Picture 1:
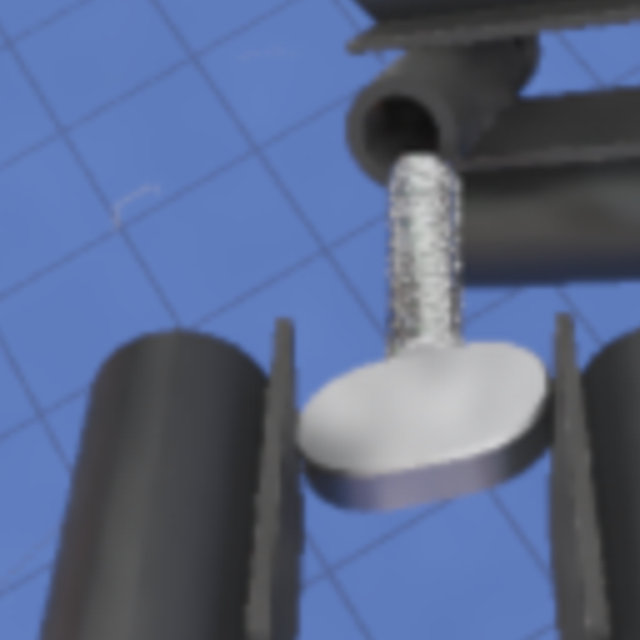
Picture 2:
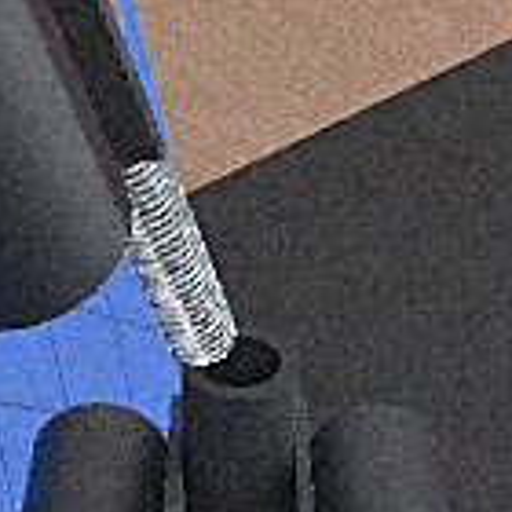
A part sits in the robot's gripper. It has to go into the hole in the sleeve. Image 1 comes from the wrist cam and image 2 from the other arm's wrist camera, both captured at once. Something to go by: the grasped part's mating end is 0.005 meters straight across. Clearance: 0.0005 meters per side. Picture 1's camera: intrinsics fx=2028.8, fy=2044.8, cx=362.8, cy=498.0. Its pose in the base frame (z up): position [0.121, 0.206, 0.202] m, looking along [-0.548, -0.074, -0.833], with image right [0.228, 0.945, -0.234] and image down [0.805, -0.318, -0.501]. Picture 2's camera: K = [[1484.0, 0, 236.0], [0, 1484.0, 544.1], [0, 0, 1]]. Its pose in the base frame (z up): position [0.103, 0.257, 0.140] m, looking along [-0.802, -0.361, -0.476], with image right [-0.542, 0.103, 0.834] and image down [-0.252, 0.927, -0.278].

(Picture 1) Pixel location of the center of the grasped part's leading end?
(422, 183)
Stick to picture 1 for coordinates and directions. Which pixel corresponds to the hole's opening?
(400, 135)
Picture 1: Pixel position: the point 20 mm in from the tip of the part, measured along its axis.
(424, 345)
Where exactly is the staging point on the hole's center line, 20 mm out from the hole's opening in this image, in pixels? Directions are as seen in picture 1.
(300, 232)
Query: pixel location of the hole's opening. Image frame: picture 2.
(239, 361)
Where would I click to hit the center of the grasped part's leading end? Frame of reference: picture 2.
(202, 339)
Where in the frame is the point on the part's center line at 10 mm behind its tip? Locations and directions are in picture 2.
(163, 246)
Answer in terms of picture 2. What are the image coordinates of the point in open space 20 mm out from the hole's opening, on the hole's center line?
(242, 108)
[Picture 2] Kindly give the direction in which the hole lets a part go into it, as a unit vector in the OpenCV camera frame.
[-0.01, 0.71, 0.71]
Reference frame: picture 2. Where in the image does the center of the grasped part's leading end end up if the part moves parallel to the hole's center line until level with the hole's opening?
(203, 381)
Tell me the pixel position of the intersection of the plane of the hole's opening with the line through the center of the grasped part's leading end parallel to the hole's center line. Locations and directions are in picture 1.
(439, 166)
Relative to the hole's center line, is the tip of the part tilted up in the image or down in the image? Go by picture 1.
up
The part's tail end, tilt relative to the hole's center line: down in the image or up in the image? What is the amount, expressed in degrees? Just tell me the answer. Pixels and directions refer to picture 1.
down, 9.7 deg
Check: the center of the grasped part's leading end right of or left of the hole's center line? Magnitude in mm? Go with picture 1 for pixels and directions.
right, 3.0 mm
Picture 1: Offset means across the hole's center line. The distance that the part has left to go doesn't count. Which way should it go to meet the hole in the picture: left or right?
Left
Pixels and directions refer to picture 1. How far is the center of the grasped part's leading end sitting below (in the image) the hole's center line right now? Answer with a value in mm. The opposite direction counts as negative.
2.0
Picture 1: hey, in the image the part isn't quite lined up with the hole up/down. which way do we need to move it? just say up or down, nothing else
up
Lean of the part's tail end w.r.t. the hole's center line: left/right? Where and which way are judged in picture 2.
left
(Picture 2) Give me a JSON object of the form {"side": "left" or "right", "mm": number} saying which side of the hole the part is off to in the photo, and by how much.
{"side": "left", "mm": 2.6}
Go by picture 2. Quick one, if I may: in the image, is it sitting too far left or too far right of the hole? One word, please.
left
